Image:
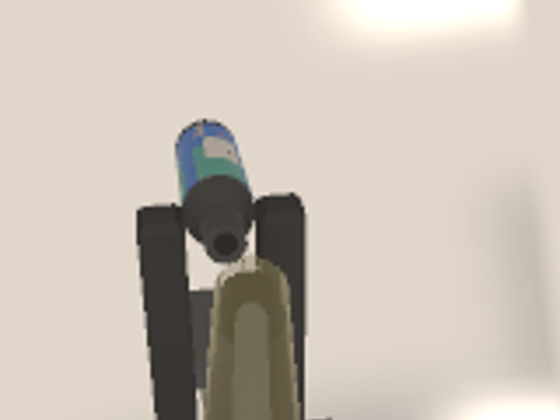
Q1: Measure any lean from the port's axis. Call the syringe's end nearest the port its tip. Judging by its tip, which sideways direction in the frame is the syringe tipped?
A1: Right
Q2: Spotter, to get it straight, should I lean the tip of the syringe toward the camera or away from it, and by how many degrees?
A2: Toward the camera, 3°
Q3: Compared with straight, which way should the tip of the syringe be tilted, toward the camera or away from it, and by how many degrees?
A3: Toward the camera, 3°
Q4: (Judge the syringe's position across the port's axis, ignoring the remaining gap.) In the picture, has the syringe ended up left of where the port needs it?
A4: No
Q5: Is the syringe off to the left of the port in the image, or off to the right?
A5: It's off to the right.
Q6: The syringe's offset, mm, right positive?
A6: 4.5 mm
